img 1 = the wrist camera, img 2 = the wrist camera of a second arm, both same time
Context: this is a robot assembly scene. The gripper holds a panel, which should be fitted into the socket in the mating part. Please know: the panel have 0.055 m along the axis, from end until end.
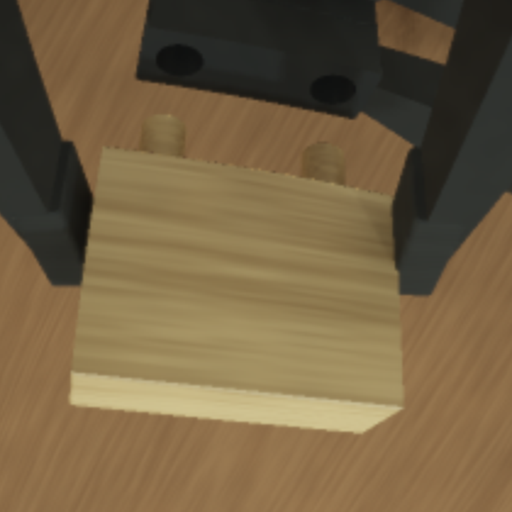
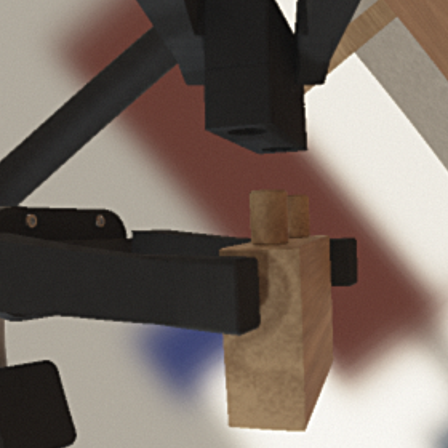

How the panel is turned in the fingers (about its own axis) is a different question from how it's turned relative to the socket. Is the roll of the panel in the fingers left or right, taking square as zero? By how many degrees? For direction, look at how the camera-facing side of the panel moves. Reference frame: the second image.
15 degrees right
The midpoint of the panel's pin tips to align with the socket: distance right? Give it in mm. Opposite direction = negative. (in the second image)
-4.4
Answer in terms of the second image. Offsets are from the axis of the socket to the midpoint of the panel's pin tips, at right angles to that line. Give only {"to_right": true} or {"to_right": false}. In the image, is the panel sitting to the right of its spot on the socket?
{"to_right": true}
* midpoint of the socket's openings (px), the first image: [257, 74]
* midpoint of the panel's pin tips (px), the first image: [245, 139]
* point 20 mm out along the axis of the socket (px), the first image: [254, 151]
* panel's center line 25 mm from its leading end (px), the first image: [239, 247]
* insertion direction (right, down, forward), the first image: [0.02, -0.95, 0.30]
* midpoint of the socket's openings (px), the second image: [264, 141]
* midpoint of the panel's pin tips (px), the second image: [282, 193]
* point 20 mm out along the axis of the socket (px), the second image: [267, 215]
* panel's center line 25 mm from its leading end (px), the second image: [286, 285]
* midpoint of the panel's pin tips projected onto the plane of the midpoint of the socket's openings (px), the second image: [280, 141]
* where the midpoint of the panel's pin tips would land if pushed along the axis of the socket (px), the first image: [247, 86]
